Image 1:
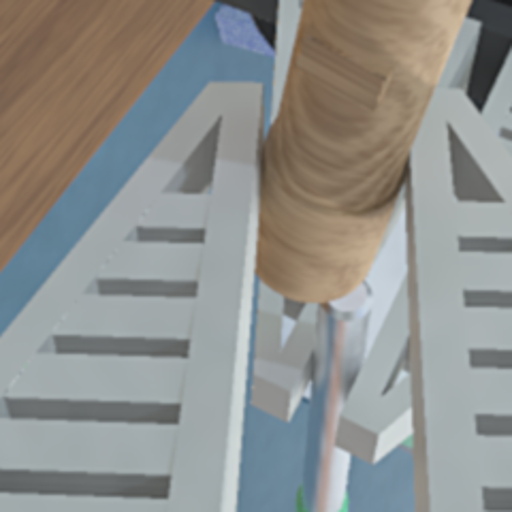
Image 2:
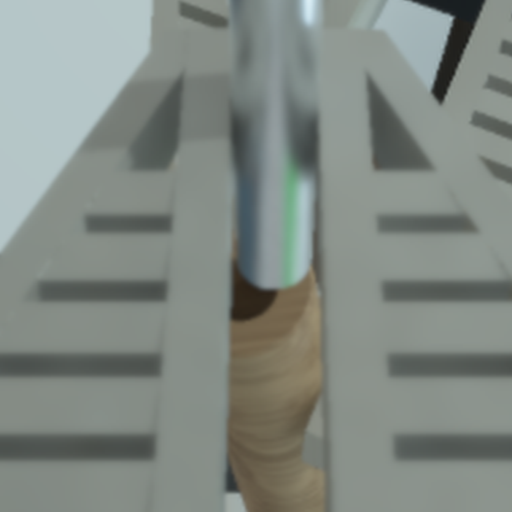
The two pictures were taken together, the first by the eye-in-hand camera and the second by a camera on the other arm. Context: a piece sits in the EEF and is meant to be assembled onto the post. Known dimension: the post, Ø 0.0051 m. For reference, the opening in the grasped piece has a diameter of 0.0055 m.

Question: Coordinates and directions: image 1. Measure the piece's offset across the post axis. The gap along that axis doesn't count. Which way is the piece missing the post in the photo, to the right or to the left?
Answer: It's missing it to the left.

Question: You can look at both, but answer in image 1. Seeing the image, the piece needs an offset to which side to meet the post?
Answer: The right

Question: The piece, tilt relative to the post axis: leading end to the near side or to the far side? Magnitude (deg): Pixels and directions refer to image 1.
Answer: Far side, 1.5 degrees

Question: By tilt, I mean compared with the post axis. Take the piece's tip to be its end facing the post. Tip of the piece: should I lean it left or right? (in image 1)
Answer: Right.

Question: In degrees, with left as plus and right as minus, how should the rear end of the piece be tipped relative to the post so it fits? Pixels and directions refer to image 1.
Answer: +7.6°

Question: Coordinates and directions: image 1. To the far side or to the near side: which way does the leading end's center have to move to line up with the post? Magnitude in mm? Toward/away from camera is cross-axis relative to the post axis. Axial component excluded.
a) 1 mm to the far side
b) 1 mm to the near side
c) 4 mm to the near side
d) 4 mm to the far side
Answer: d

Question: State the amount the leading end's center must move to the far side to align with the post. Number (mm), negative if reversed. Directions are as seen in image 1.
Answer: 4
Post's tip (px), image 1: (346, 292)
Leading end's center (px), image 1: (307, 244)
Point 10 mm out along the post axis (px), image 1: (353, 228)
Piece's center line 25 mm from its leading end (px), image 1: (371, 43)
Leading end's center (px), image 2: (242, 288)
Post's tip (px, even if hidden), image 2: (273, 258)
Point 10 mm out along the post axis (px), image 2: (273, 331)
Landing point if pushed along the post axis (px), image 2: (240, 199)
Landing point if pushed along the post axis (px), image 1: (302, 322)
